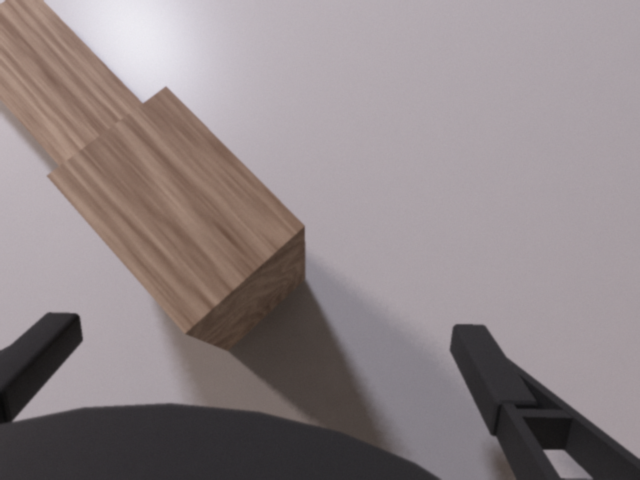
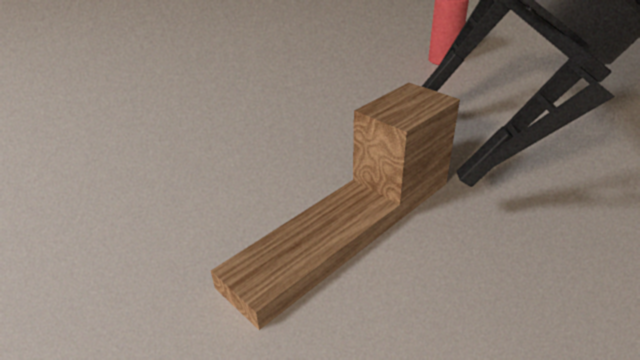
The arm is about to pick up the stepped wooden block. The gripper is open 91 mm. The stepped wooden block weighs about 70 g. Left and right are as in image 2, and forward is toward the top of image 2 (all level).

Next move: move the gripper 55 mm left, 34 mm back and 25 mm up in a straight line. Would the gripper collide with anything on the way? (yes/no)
no
